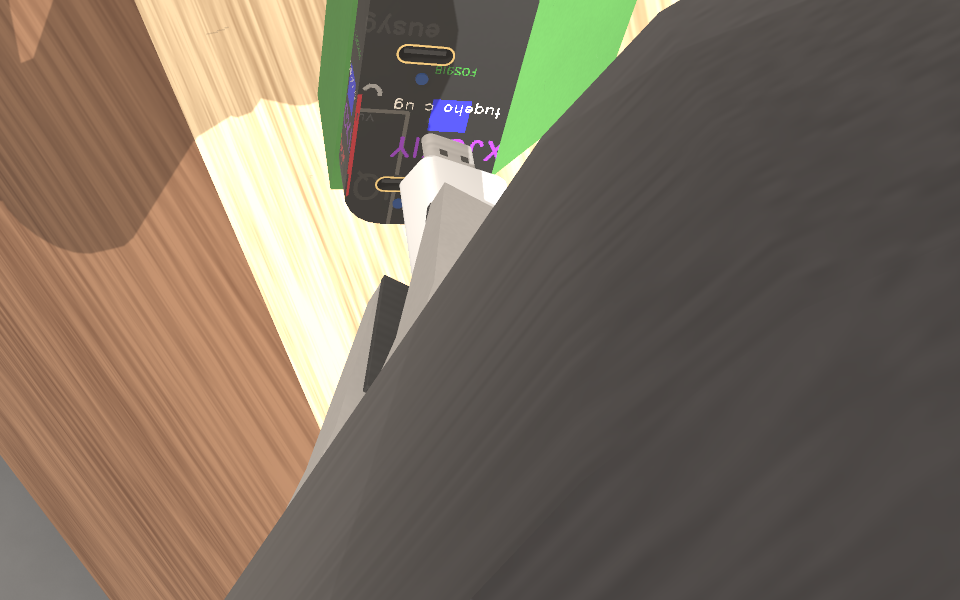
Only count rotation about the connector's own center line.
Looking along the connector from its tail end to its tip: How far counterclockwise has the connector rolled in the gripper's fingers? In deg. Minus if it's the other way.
0
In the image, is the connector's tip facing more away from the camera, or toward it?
away
